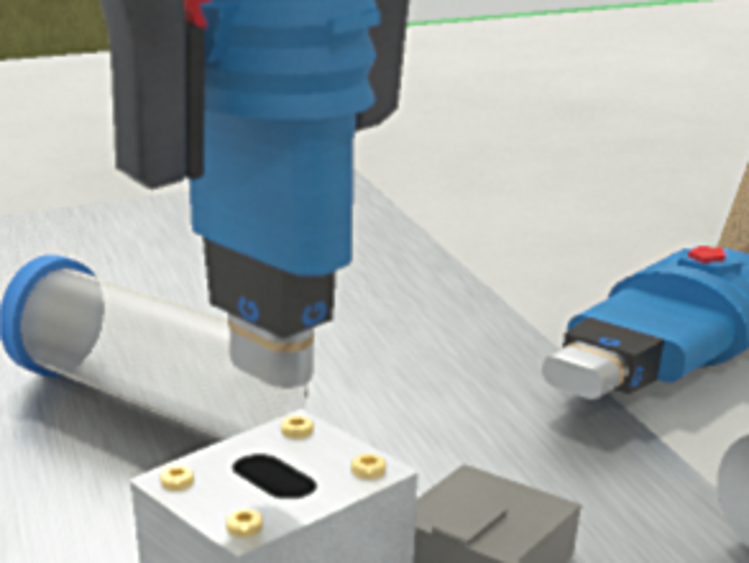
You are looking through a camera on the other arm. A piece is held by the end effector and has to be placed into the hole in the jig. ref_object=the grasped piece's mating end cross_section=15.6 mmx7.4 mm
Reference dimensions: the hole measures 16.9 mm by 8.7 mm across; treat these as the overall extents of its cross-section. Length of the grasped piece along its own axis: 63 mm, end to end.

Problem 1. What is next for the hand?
It's lined up and straight, so push it straight in.
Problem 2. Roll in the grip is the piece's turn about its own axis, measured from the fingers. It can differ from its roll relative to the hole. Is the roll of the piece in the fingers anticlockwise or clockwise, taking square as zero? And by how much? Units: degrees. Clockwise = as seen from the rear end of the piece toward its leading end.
0 deg
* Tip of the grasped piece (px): [271, 369]
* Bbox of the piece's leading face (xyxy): [232, 351, 311, 388]
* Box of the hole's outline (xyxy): [231, 453, 317, 500]
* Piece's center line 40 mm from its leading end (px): [264, 89]
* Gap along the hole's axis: 19 mm
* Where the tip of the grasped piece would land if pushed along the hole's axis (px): [273, 476]
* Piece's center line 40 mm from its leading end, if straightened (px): [264, 89]
